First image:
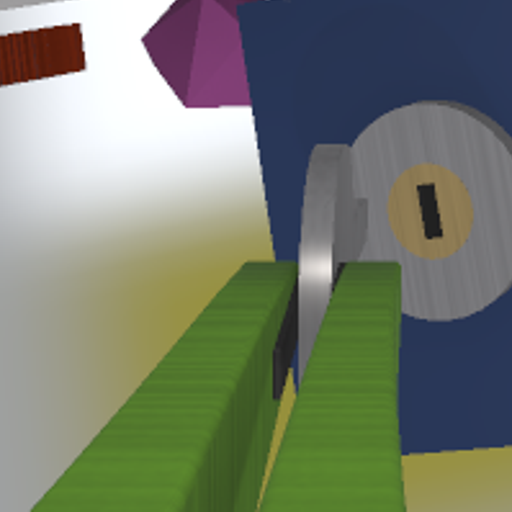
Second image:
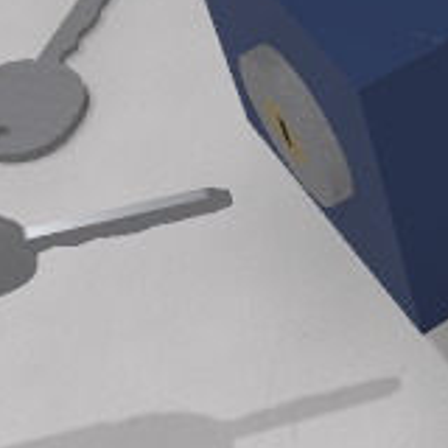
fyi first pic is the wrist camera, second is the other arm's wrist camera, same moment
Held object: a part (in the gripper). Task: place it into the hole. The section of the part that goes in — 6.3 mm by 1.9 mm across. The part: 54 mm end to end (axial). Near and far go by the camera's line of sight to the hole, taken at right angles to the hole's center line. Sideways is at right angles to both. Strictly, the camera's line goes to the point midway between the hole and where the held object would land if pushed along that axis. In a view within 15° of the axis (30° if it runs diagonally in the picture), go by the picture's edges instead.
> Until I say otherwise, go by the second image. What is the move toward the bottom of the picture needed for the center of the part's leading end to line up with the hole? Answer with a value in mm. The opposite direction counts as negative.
-4.8
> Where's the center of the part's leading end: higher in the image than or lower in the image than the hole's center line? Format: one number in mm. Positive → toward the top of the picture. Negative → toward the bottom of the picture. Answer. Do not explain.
-4.8
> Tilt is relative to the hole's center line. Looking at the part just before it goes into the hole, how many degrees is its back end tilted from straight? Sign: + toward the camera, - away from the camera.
-13.3°
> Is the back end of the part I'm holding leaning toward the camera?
No.
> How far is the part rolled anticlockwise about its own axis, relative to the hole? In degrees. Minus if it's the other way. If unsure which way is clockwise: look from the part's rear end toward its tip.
-10.8
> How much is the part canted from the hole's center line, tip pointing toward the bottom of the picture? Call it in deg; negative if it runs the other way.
16.5
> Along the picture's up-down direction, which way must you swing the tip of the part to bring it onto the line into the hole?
Upward
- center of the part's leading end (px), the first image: x=360, y=210
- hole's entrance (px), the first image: x=429, y=211
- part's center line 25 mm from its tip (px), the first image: x=343, y=246
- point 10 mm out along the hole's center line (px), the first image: x=399, y=227
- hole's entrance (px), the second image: x=285, y=132
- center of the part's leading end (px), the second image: x=230, y=197
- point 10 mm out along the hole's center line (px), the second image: x=228, y=163
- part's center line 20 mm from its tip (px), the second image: x=97, y=228
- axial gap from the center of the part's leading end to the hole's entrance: 12.4 mm
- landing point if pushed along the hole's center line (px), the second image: x=301, y=158
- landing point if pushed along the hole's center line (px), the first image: x=400, y=191
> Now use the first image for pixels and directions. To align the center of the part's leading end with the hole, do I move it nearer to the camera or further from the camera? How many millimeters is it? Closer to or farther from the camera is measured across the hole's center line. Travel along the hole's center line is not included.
2.8 mm nearer
